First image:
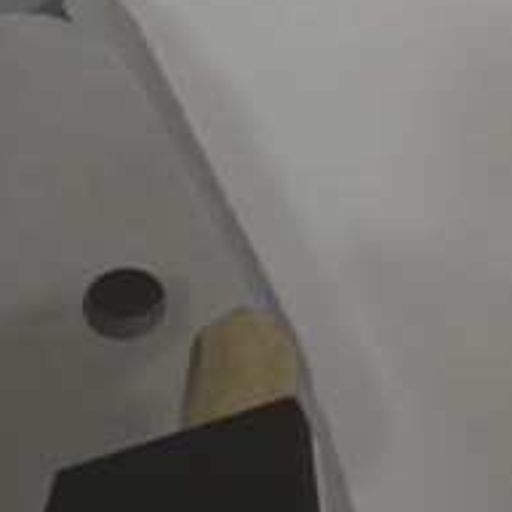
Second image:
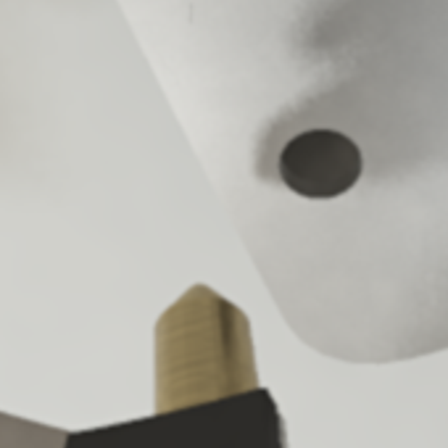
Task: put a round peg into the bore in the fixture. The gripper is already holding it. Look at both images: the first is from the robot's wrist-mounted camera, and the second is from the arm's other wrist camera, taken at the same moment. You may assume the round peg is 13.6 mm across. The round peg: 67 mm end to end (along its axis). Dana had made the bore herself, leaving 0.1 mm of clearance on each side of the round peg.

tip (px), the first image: (245, 316)
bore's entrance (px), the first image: (124, 304)
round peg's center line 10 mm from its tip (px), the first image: (241, 372)
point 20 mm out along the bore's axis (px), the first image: (121, 401)
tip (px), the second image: (199, 292)
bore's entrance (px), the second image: (320, 165)
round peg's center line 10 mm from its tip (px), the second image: (203, 340)
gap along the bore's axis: 19.5 mm
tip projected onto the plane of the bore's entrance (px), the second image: (215, 215)
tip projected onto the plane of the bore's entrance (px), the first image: (228, 234)

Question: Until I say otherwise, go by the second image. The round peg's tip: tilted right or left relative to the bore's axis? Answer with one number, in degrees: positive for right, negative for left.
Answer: -10.9

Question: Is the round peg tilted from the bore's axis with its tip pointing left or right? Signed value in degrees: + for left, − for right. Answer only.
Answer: +10.9

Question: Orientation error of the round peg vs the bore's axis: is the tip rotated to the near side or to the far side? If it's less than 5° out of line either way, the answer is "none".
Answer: none

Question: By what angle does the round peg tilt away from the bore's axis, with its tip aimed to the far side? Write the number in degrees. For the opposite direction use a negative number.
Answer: +0.7

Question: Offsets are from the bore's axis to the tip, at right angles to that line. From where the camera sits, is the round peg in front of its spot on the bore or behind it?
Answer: behind

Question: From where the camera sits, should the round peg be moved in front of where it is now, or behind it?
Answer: in front

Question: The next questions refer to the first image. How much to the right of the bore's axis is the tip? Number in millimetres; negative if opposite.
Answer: +17.8

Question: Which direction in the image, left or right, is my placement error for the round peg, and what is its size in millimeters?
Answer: Right, 17.8 mm
